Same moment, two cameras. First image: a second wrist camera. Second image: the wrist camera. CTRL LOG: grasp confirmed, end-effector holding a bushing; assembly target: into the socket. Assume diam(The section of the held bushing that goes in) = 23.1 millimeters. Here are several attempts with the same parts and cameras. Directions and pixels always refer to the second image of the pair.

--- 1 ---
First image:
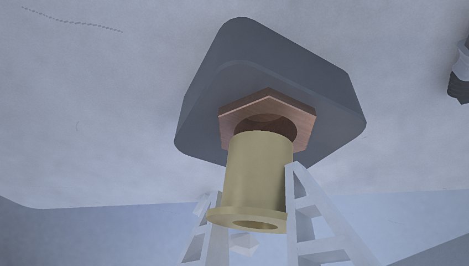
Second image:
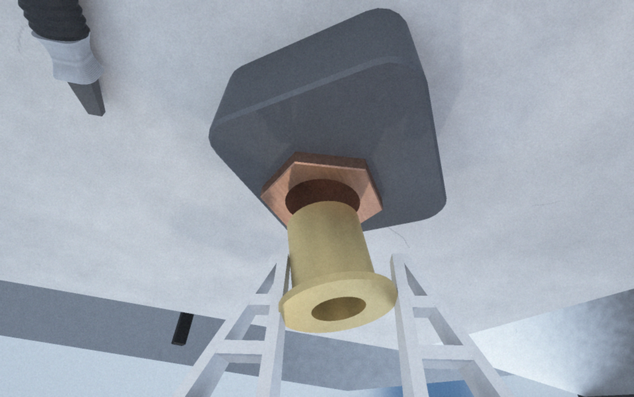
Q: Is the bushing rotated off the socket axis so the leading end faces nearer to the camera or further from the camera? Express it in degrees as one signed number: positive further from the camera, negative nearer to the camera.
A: 5
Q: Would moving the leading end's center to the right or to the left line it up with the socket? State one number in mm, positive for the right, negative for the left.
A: 0
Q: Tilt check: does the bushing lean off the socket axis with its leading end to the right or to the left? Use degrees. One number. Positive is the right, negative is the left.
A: -10
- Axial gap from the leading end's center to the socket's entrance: 7 mm

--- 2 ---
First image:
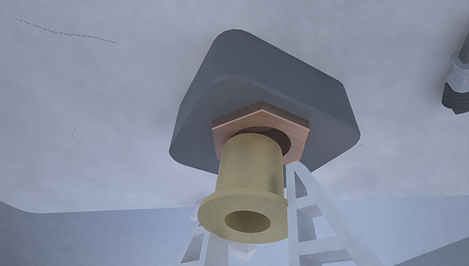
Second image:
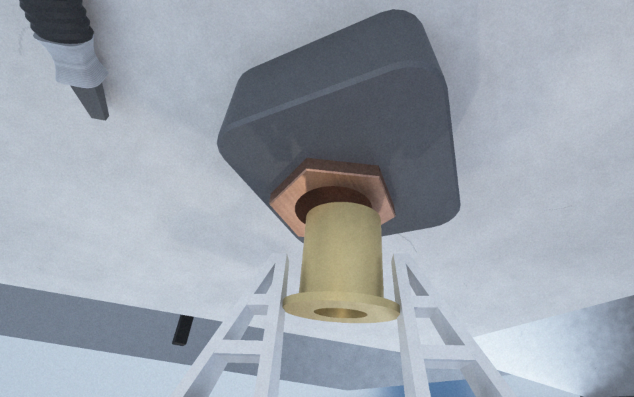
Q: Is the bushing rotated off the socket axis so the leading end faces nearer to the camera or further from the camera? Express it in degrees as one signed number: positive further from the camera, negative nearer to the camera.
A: -8
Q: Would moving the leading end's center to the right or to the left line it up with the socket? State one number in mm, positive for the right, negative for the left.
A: -3
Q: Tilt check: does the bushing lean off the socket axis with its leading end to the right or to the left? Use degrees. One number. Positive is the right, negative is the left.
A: 2
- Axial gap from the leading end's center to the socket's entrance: 3 mm

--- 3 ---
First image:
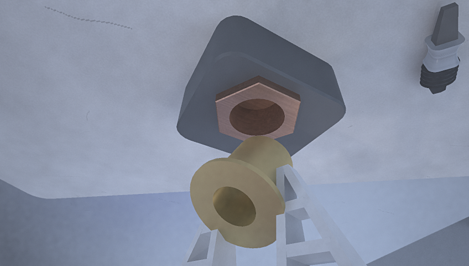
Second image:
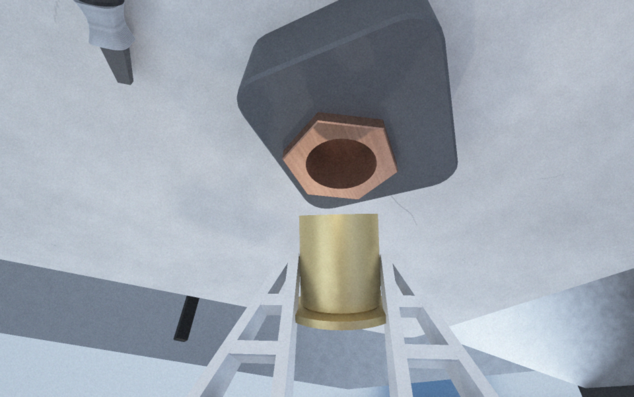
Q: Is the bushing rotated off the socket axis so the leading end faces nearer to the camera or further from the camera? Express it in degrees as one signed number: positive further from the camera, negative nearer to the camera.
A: -35
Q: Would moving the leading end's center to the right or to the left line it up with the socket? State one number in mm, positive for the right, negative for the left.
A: 1
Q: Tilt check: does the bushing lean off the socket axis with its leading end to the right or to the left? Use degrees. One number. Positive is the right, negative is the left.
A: -1
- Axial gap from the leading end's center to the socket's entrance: 22 mm

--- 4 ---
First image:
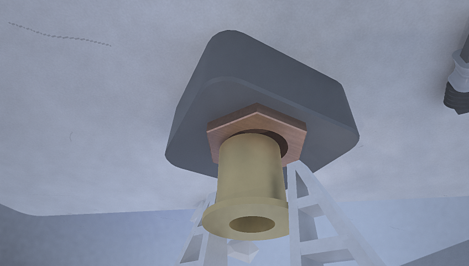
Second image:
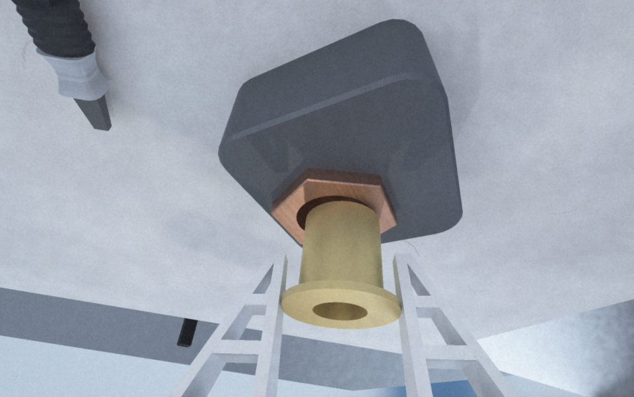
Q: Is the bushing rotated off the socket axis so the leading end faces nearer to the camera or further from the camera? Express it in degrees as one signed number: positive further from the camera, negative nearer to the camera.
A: 0
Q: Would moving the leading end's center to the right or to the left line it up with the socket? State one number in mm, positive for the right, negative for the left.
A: -2
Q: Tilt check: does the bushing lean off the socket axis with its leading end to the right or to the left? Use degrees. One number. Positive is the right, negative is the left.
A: 2
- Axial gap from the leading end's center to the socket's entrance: 1 mm
